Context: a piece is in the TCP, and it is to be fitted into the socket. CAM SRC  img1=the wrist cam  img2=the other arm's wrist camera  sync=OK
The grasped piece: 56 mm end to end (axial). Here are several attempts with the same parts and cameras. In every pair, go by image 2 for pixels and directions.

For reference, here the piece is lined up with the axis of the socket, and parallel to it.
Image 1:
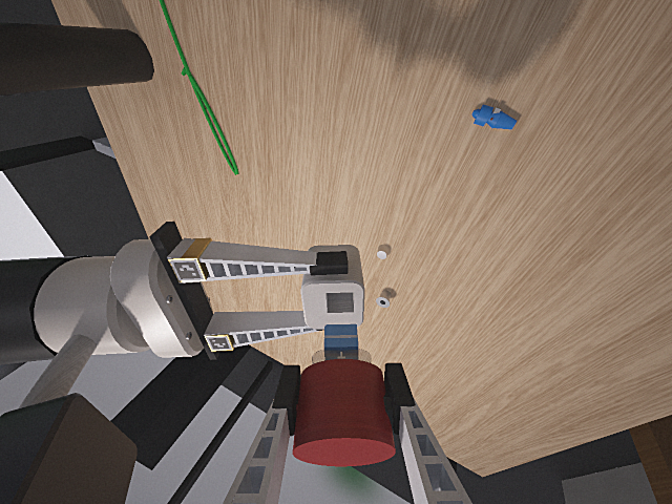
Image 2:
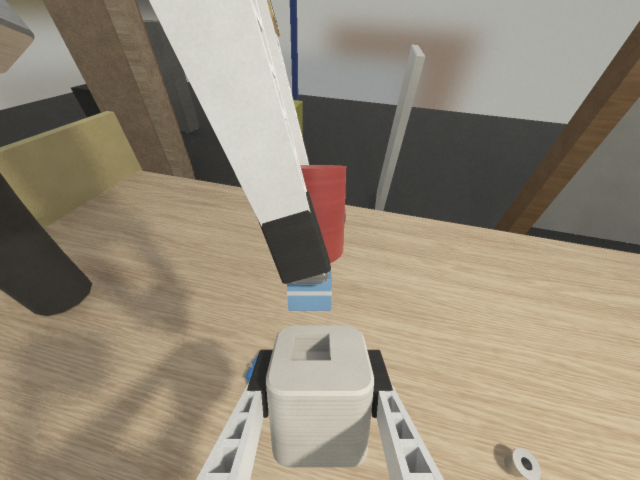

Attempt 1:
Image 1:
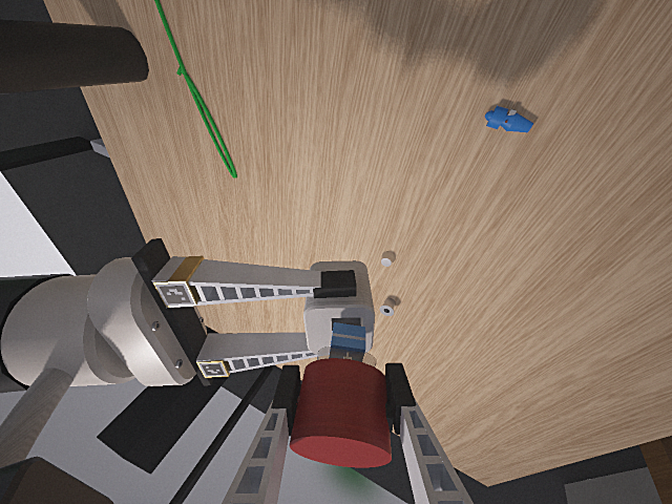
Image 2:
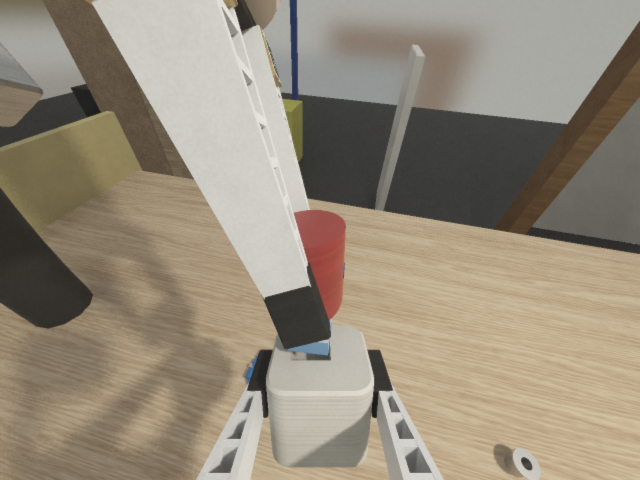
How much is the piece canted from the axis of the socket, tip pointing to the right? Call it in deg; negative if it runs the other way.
0

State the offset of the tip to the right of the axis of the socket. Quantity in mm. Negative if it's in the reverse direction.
+0.1

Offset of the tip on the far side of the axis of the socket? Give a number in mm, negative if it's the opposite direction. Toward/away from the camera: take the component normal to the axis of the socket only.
0.0

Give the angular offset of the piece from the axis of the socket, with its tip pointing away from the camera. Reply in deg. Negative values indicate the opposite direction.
+5

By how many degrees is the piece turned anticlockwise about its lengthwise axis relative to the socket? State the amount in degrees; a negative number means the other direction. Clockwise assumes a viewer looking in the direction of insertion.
-8
